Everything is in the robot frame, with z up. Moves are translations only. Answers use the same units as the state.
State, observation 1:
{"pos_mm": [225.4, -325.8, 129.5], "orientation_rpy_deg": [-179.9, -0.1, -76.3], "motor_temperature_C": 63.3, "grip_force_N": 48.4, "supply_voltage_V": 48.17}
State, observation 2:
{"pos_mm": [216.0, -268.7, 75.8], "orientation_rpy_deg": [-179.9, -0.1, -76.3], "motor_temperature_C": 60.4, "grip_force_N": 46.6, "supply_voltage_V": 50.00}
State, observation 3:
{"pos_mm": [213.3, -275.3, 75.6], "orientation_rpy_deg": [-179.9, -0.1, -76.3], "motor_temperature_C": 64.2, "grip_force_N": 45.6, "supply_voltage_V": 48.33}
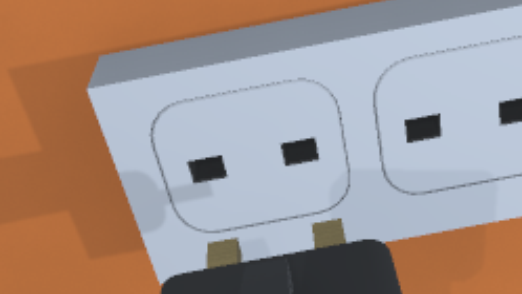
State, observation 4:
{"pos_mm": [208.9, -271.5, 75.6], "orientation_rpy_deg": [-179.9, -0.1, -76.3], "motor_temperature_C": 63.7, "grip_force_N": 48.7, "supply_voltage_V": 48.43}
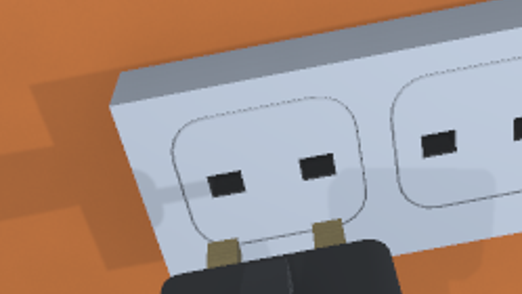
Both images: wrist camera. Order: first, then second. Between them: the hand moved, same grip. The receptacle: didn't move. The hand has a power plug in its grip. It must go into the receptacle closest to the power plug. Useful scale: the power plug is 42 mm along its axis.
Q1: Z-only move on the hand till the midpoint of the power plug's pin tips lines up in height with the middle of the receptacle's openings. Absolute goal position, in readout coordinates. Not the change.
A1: [208.9, -271.5, 48.9]

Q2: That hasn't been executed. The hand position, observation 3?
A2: [213.3, -275.3, 75.6]
